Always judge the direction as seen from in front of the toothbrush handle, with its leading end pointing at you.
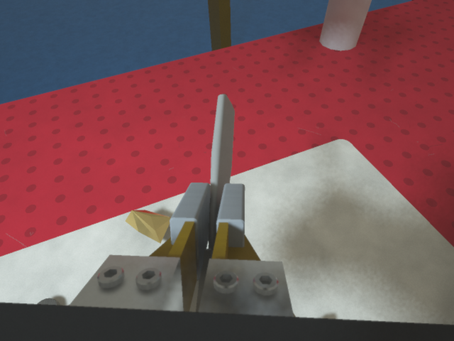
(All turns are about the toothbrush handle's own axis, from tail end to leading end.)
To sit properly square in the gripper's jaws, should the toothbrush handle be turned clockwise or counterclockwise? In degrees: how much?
Counterclockwise, 25°
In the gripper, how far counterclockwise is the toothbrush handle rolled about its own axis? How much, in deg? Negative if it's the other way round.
-25
